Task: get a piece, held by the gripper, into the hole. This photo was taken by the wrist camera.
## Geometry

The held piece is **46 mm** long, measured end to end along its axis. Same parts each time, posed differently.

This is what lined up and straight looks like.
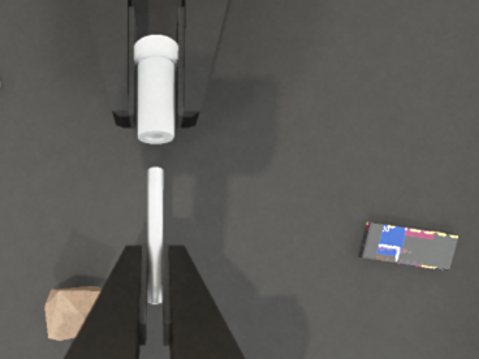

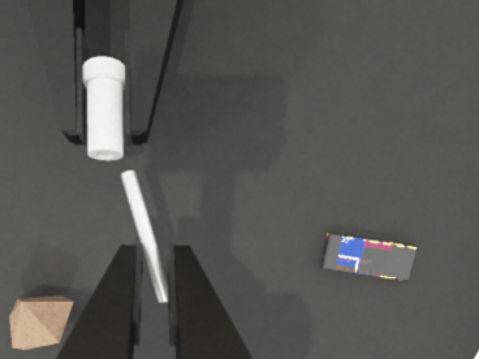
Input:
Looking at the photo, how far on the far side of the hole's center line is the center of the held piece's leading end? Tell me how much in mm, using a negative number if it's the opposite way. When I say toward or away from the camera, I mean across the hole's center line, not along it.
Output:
-3.3
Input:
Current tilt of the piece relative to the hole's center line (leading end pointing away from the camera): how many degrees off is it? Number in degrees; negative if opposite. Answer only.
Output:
+2
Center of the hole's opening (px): [105, 155]
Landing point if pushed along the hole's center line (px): [127, 152]

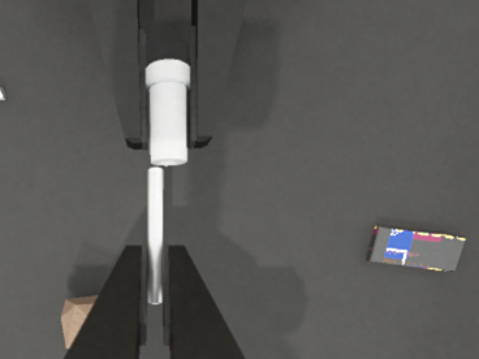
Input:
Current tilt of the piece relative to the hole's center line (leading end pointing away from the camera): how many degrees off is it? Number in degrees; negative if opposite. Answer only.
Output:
+5
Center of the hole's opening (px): [168, 162]
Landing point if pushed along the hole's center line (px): [155, 162]
